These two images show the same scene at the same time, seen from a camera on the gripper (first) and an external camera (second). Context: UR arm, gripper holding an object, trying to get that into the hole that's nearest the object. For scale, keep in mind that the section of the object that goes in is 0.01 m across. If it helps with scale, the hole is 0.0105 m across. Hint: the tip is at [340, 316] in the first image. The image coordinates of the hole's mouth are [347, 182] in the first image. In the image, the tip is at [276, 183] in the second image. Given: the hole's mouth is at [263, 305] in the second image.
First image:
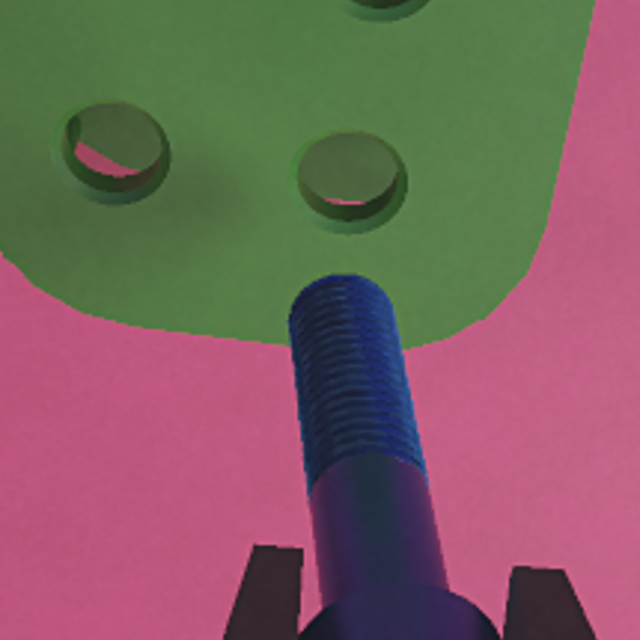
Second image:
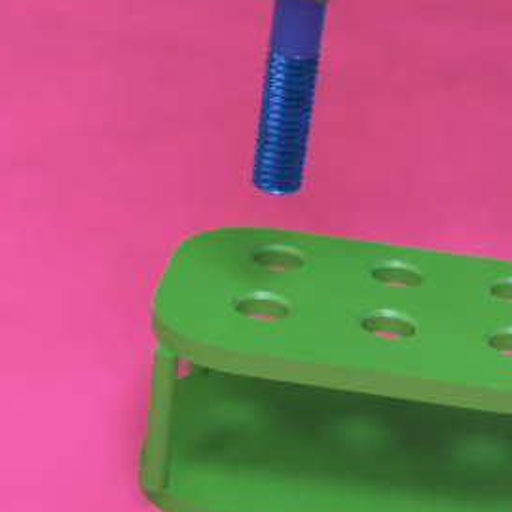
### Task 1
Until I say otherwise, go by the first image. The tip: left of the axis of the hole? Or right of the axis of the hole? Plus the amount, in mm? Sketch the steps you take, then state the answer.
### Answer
Tip at [340, 316], hole at [347, 182]
Gap along the axis ≈ 25.4 mm
Pushed straight in, it lands at [348, 182]
Its miss has a component of 1.2 px right
Scale that way ≈ 9.71 px/mm
Offset = 1.2 / 9.71 = 0.1 mm
Answer: right, 0.1 mm

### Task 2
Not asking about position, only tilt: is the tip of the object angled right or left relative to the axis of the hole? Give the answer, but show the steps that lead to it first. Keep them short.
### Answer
Tip at [340, 316]
30 mm back along its center line: [372, 515]
If it were straight, that would be at [329, 522]
The difference has a component of 42.4 px right
At about 12.66 px/mm, that's 42.4 / 12.66 = 3.3 mm
Its back end leans asin(3.3 / 30) = 6° that way, so its tip points left
Answer: left

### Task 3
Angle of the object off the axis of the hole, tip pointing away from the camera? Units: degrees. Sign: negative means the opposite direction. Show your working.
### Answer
Tip at [340, 316]
30 mm back along its center line: [372, 515]
If it were straight, that would be at [329, 522]
The difference has a component of 8.0 px towards the camera
At about 9.83 px/mm, that's 8.0 / 9.83 = 0.8 mm
Its back end leans asin(0.8 / 30) = 2° that way, so its tip points away from the camera
Answer: 2
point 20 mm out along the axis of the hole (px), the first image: [341, 285]
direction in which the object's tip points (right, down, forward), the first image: [-0.05, -0.52, 0.86]
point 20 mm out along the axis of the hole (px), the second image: [273, 209]
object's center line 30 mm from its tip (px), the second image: [295, 39]
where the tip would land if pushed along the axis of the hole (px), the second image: [263, 305]
